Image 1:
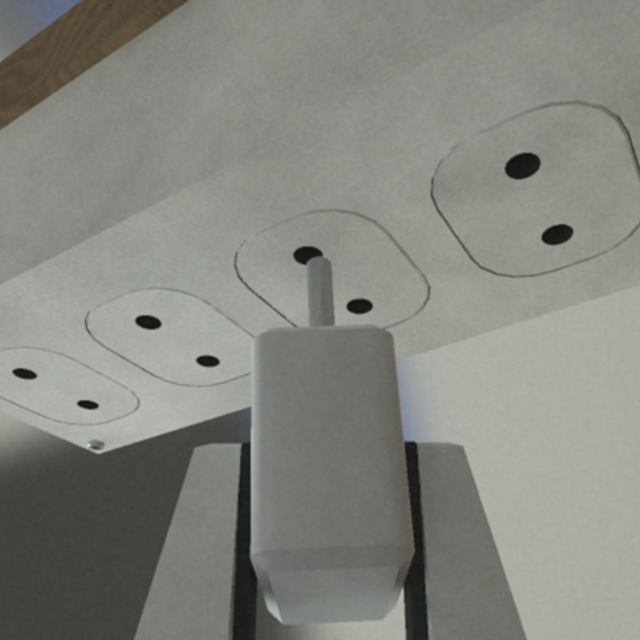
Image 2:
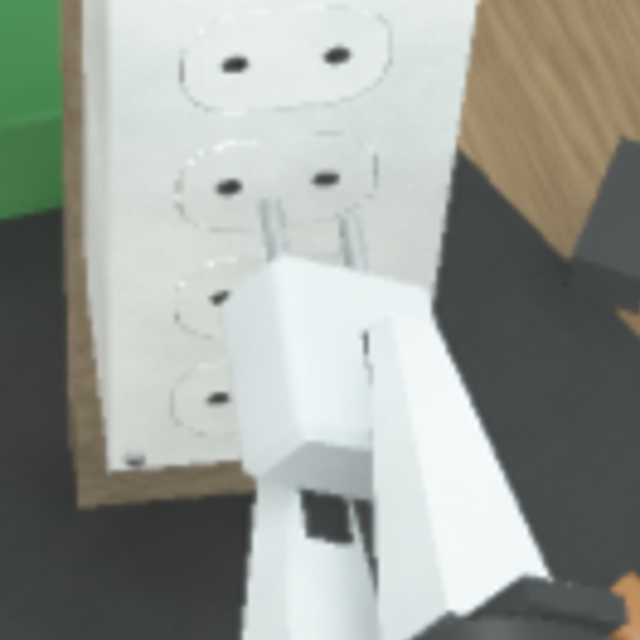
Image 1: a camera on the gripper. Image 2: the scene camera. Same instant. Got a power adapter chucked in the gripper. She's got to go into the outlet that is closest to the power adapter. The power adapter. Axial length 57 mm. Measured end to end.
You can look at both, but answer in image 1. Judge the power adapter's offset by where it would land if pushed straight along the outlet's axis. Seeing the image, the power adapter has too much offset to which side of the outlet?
The left
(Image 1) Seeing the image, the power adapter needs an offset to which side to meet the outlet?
The right
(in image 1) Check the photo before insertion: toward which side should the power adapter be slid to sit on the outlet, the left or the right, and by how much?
The right, 3.0 mm
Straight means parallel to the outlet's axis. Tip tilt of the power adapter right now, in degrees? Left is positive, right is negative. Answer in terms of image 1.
+2°
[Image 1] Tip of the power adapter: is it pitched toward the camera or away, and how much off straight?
Away, 2°
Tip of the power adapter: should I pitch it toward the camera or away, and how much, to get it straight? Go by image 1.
Toward, 2°
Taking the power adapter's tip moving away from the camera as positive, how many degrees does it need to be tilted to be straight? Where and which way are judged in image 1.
-2°
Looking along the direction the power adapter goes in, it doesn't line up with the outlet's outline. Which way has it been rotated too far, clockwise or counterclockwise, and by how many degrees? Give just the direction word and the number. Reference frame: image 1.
clockwise 32
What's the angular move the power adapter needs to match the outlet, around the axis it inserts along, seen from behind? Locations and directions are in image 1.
32 degrees counterclockwise
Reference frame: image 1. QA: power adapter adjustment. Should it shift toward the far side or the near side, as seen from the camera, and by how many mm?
Far side, 4.5 mm
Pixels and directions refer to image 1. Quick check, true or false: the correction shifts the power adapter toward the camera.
False
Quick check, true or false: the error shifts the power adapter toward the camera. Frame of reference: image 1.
True
